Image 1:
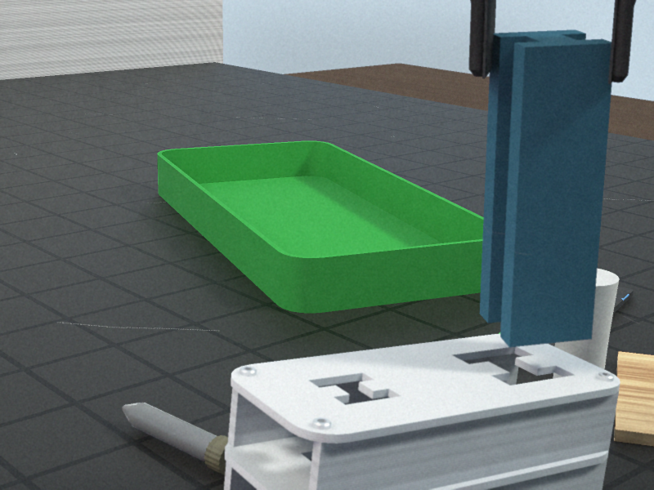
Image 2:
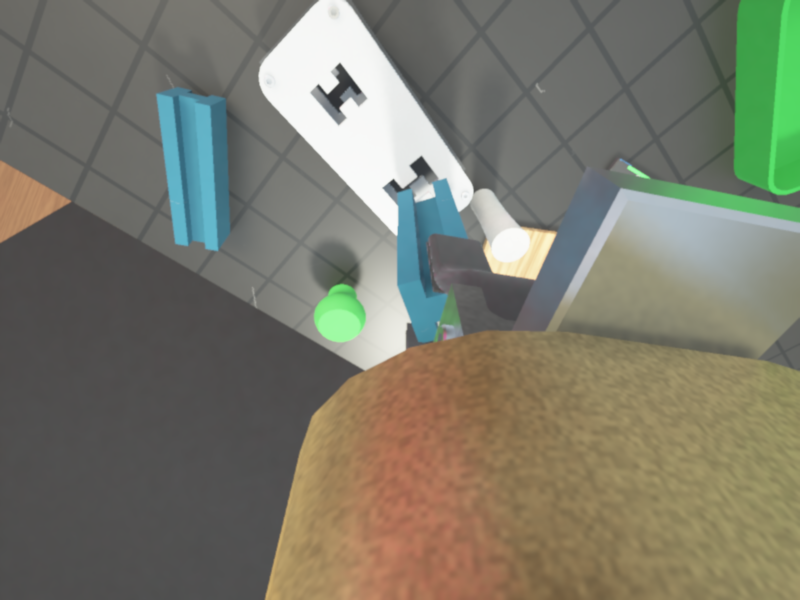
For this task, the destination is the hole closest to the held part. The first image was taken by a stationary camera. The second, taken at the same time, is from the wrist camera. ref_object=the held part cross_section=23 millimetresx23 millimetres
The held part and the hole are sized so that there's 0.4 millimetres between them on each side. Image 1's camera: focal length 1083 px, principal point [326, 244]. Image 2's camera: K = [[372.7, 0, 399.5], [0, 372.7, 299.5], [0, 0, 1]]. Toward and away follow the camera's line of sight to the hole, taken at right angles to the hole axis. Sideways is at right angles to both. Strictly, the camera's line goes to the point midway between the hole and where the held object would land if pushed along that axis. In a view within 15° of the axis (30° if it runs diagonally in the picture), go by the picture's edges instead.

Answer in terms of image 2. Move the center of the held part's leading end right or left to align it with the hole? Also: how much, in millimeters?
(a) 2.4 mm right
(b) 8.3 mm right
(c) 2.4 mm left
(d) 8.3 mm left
c
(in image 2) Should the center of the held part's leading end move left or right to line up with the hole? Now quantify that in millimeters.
left, 2.4 mm
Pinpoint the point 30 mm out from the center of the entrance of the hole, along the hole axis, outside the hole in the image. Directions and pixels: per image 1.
[528, 258]
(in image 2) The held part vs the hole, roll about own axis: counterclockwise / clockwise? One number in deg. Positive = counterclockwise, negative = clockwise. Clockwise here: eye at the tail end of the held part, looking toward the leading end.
-21
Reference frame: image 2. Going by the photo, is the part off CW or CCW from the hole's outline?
It's off 21° CW.
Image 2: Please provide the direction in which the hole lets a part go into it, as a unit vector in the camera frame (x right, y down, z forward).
[-0.12, -0.65, 0.75]
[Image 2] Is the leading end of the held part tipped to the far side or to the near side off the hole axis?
far side
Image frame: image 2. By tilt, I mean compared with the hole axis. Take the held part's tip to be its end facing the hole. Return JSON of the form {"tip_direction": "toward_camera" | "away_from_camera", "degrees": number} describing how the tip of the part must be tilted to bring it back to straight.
{"tip_direction": "toward_camera", "degrees": 8}
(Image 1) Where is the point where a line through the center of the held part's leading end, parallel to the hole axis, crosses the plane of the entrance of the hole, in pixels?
[528, 361]
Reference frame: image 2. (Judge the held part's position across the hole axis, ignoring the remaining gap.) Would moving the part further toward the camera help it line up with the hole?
Yes
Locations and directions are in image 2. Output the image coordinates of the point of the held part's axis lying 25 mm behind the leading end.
[432, 231]
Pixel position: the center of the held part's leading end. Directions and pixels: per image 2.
[428, 208]
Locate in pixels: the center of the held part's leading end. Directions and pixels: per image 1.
[534, 326]
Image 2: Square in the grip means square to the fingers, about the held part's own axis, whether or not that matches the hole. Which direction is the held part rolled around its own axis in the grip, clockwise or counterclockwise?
counterclockwise
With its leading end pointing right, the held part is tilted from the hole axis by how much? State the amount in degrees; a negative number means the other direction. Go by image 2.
4
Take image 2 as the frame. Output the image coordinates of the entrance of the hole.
[416, 190]
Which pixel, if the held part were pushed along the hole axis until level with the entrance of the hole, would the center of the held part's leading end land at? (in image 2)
[424, 199]
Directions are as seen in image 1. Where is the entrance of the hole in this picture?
[512, 364]
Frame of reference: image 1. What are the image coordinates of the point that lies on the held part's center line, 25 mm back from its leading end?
[539, 239]
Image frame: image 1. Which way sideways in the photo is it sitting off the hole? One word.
right
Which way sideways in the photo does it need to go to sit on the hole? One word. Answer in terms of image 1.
left
